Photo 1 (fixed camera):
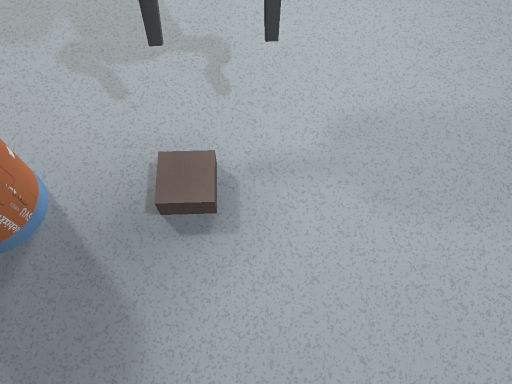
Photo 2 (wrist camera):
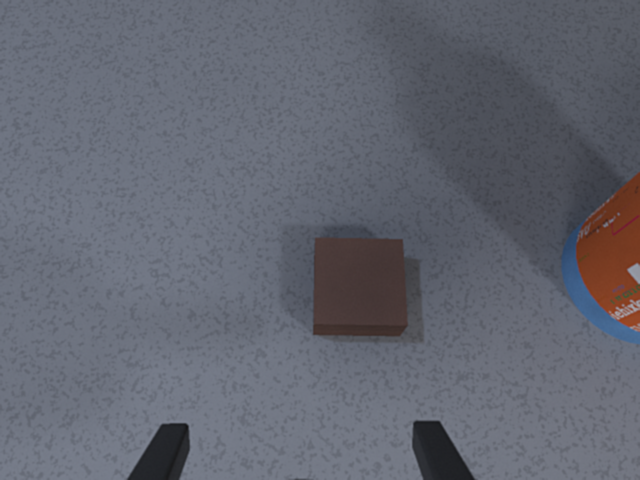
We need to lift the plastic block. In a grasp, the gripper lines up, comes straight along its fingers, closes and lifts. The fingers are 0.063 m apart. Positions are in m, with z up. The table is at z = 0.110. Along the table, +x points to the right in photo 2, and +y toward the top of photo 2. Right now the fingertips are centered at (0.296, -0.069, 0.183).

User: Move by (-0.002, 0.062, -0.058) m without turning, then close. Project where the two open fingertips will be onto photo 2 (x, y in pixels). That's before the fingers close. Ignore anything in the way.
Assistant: (226, 290) and (373, 289)

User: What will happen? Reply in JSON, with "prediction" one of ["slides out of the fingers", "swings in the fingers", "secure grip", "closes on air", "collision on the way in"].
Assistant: {"prediction": "collision on the way in"}
